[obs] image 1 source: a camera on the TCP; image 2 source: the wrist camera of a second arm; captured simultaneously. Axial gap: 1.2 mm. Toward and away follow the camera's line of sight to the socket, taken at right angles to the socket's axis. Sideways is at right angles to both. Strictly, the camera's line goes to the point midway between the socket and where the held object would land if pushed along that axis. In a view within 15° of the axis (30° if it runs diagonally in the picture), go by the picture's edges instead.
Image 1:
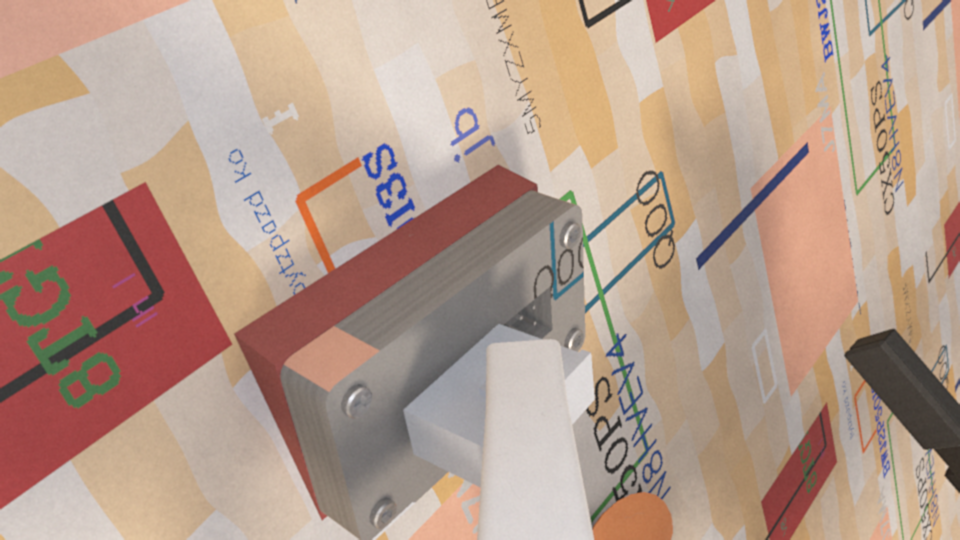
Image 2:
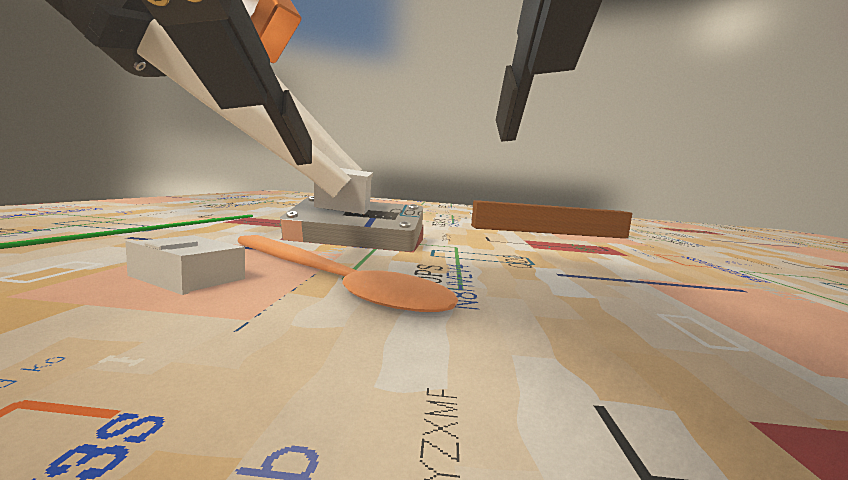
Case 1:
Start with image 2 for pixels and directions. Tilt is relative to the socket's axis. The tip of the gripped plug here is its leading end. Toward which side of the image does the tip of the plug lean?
Left
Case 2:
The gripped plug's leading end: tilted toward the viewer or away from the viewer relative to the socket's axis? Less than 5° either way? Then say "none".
none
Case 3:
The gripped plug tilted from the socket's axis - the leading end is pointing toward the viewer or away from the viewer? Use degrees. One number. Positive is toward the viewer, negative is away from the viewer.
2
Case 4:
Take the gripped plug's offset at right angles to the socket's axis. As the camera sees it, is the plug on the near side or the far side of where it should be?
the far side
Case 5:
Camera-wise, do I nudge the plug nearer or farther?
nearer
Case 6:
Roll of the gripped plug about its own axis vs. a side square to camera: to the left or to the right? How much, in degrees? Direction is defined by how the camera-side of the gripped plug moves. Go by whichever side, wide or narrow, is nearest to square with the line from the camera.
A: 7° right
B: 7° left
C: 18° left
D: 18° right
C
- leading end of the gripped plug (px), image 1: (456, 386)
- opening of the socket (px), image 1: (508, 344)
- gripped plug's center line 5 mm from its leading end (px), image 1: (477, 395)
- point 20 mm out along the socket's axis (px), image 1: (590, 383)
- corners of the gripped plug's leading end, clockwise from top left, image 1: (401, 409), (497, 323), (503, 366), (412, 453)
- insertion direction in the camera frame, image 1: [-0.76, -0.31, 0.57]
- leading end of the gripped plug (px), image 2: (342, 208)
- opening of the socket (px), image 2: (371, 214)
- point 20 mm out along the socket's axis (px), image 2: (370, 178)
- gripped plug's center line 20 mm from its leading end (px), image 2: (343, 172)
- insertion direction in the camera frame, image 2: [-0.04, 0.91, 0.41]
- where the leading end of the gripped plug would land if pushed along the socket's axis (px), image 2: (342, 210)
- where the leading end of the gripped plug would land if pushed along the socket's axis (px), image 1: (452, 383)
